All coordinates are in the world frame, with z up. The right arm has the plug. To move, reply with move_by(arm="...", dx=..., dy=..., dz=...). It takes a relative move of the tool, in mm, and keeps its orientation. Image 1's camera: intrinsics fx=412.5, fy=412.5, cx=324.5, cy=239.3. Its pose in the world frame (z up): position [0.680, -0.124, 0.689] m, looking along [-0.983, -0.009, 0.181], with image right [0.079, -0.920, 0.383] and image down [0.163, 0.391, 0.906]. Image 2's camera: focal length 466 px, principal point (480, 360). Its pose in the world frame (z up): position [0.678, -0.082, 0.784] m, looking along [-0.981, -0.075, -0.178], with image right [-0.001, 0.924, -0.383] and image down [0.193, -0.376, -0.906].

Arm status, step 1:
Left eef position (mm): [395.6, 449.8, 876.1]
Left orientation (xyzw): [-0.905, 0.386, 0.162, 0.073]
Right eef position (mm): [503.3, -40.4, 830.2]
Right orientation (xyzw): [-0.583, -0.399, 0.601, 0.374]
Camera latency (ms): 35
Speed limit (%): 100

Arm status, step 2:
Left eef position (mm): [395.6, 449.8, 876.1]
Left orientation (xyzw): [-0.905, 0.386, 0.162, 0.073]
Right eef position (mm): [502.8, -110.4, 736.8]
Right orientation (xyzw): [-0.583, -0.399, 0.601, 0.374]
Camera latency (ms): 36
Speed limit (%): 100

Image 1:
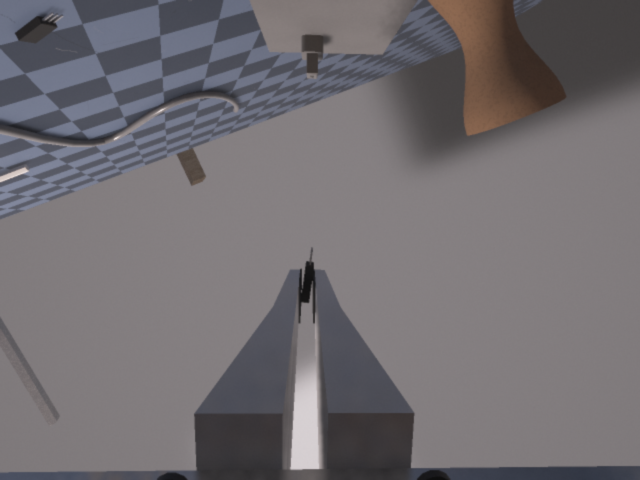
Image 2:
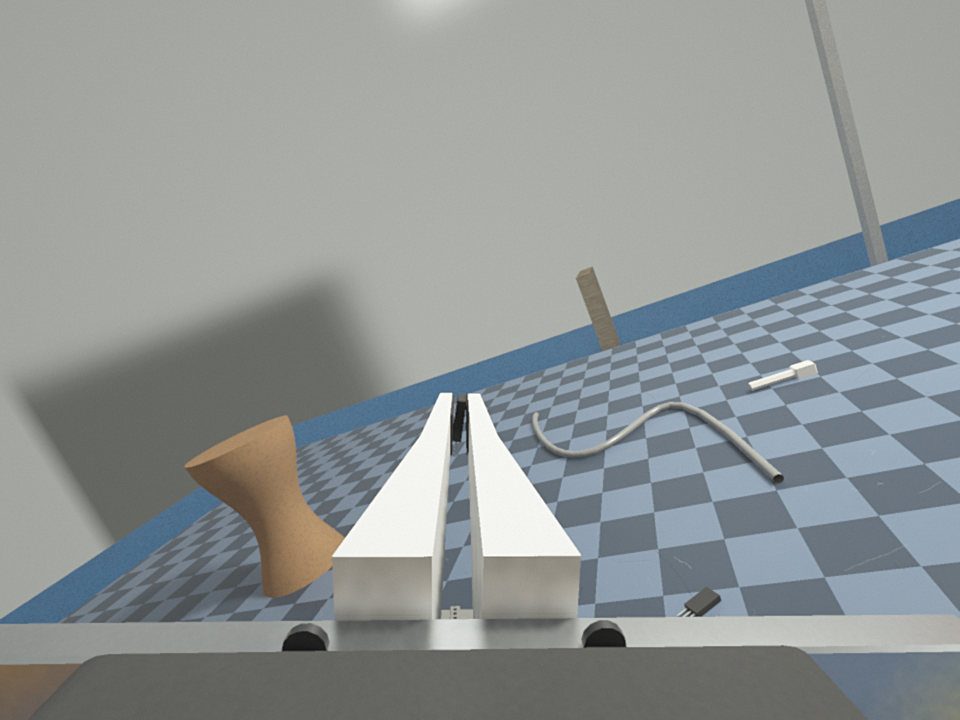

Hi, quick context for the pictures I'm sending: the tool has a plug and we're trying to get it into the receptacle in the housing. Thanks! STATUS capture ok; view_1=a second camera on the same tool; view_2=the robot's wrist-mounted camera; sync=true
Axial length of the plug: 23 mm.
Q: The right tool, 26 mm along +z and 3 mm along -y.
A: move_by(arm="right", dx=0.0, dy=-3.0, dz=26.0)
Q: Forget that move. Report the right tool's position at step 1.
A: [503.3, -40.4, 830.2]
